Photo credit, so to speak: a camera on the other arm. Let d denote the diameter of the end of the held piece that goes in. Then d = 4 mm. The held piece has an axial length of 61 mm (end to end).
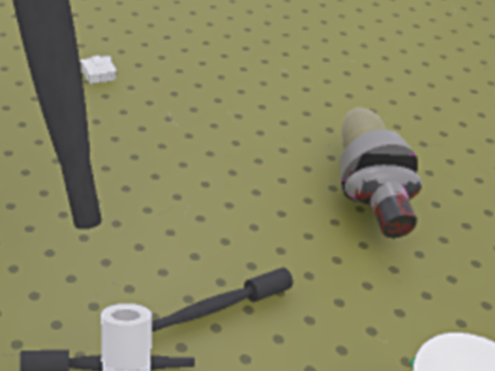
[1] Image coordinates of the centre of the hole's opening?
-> [126, 314]
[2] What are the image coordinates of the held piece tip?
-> [88, 223]
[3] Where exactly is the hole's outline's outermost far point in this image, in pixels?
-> [125, 308]
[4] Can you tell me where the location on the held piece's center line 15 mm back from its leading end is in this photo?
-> [64, 112]
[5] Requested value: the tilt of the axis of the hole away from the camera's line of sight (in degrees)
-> 65.0
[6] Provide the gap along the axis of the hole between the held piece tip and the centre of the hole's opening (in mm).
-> 15.5
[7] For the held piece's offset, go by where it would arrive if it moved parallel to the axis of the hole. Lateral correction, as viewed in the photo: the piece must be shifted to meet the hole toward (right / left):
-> Right
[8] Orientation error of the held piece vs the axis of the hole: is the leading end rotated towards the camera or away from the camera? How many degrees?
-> 7.8 degrees away
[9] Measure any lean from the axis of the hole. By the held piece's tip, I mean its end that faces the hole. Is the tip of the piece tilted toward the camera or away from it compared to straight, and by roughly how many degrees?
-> Away from the camera, 7.8°
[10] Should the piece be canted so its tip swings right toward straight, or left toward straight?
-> Left
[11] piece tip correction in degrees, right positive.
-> -9.1
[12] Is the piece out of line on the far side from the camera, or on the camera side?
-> On the camera side, 3.5 mm.
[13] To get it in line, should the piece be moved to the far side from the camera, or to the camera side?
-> To the far side from the camera, 3.5 mm.
